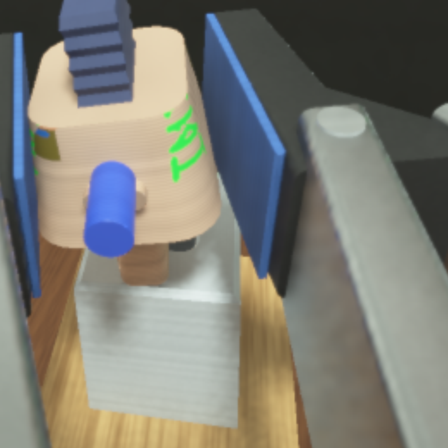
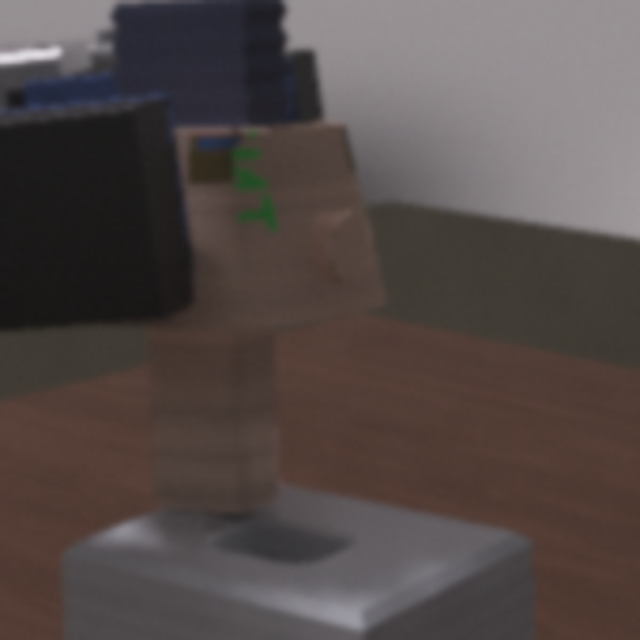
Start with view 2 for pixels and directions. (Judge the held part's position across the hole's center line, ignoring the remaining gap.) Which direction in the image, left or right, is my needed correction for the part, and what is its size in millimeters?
Right, 6.0 mm
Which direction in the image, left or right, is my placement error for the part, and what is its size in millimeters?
Left, 6.0 mm
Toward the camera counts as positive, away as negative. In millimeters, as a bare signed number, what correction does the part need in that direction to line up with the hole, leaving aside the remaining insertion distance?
9.7
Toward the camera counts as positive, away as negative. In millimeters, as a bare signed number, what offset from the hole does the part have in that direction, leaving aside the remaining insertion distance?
-9.7
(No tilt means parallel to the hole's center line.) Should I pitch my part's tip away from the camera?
Yes.
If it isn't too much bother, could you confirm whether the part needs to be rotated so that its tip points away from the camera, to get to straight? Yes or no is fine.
Yes
